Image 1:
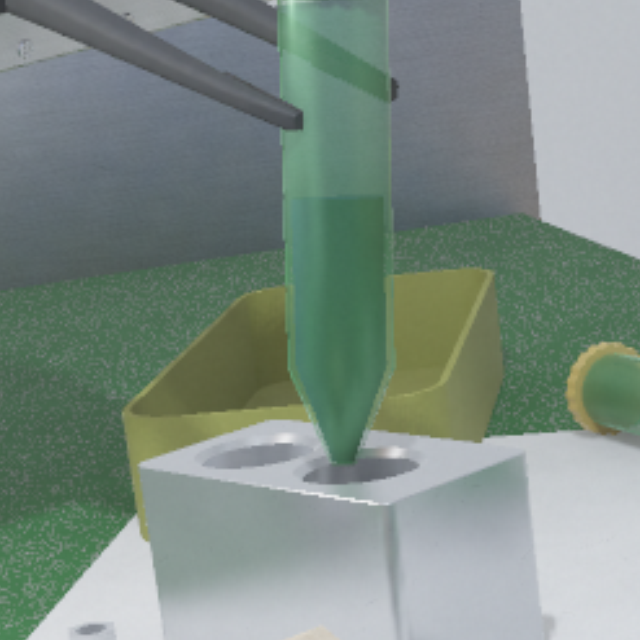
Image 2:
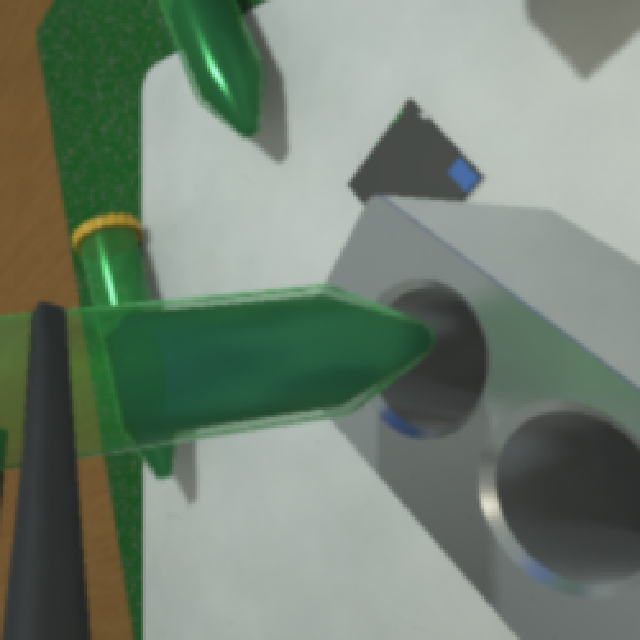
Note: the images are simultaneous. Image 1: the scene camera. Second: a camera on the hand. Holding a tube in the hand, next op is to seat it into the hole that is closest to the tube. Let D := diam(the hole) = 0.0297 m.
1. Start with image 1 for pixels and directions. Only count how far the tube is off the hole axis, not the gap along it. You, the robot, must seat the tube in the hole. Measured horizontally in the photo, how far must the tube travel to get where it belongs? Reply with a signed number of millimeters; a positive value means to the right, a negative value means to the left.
+4.0 mm
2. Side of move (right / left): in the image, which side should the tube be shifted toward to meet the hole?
Right
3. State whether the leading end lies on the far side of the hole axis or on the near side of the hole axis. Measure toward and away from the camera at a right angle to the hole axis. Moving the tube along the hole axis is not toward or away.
Near side
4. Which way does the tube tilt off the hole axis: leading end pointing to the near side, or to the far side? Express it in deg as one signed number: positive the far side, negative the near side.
-5
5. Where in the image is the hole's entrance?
(360, 465)
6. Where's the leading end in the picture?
(343, 463)
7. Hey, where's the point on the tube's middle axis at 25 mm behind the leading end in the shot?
(341, 362)
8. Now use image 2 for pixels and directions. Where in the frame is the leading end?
(423, 338)
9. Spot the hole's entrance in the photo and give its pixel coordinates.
(417, 358)
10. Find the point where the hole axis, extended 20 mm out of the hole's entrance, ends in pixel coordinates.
(343, 359)
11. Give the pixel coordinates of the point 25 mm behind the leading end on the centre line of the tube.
(321, 351)
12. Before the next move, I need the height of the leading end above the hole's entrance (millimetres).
1.9
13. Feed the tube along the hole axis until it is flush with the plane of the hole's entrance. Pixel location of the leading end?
(430, 338)
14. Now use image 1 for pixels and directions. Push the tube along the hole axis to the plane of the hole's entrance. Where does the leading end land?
(344, 471)
